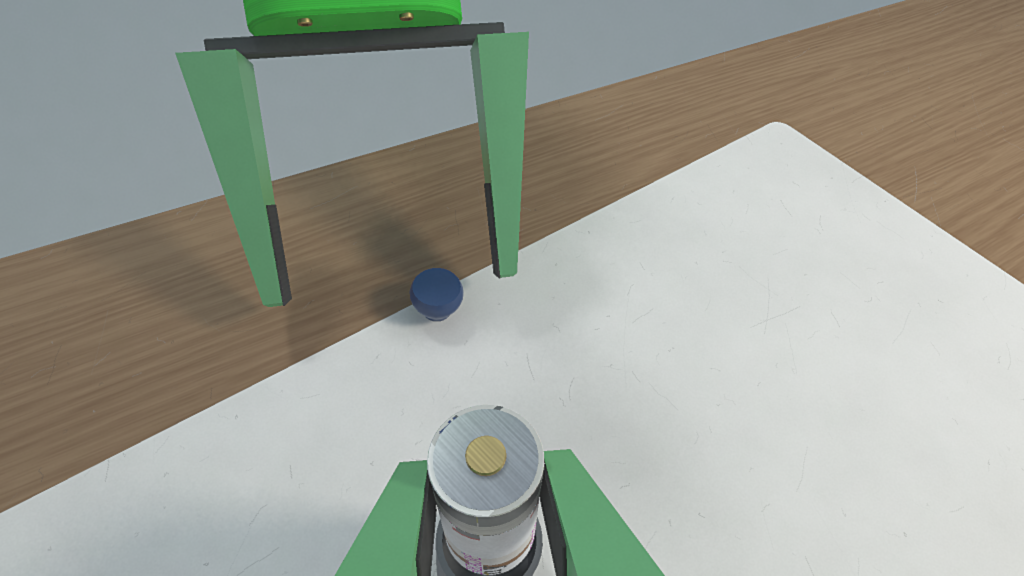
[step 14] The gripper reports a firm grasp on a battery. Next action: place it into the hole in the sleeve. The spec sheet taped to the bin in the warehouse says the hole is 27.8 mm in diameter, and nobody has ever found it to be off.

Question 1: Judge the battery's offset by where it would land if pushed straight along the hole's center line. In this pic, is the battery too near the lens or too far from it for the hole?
Too far
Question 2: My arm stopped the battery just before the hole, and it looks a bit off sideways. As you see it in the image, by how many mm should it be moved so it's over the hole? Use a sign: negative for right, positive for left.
-0.7 mm
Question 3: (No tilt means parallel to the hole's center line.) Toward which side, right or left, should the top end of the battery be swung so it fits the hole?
right
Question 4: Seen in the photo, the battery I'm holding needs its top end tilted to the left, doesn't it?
No
